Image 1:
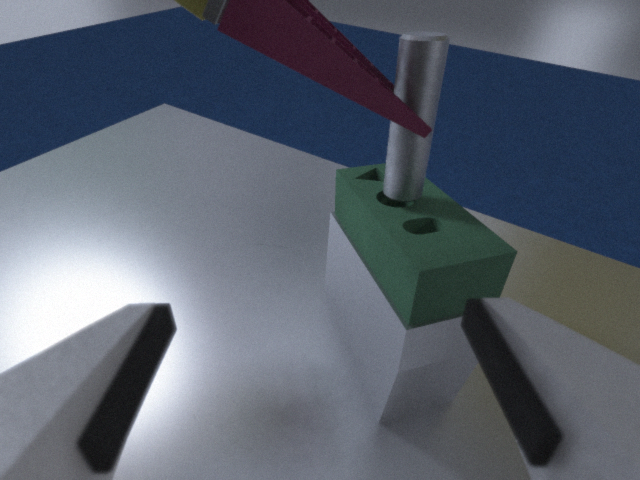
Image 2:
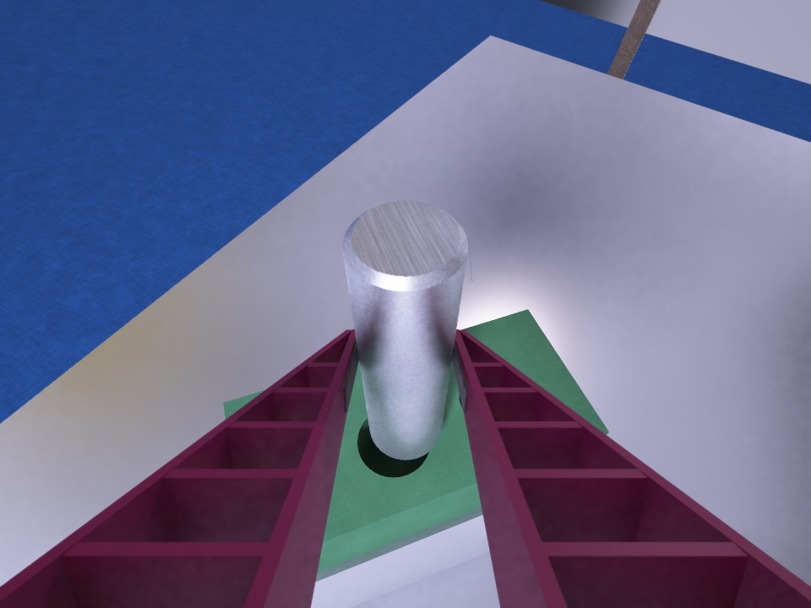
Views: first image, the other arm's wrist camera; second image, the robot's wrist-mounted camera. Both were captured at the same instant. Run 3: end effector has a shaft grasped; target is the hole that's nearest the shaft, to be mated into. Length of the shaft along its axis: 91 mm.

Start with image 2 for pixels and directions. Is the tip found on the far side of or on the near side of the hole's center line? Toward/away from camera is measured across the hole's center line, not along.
Far side

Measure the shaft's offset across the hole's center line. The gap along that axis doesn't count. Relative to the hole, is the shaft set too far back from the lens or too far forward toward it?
Too far back from the lens, 2.9 mm.
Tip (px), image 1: (402,194)
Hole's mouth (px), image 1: (395,197)
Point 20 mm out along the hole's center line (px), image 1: (399,169)
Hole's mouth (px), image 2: (394,440)
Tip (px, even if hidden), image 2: (405,426)
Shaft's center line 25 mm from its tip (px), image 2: (405,392)
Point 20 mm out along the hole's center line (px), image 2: (392,416)
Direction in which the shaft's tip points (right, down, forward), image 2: [0.00, 0.62, 0.79]
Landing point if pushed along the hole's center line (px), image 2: (405,432)
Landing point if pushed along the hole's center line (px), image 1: (401,200)
